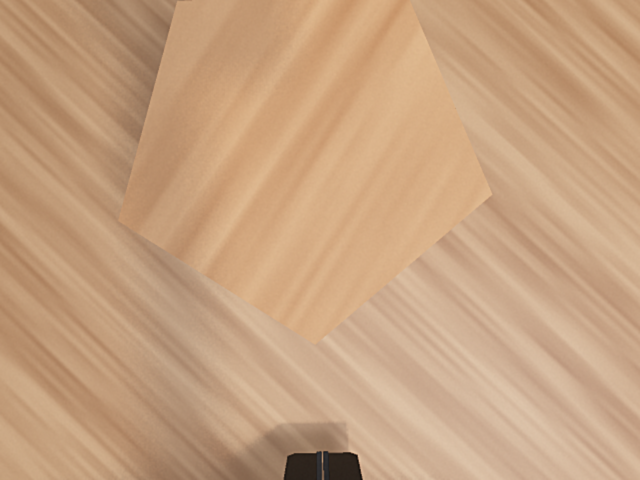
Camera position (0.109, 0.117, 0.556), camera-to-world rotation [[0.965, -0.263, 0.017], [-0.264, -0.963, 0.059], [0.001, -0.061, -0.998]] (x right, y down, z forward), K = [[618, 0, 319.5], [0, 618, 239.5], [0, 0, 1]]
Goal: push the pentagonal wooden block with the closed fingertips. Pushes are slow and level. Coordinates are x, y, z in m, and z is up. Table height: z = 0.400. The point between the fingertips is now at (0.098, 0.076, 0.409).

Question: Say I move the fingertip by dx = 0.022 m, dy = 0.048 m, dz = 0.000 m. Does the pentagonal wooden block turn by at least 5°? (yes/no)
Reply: yes
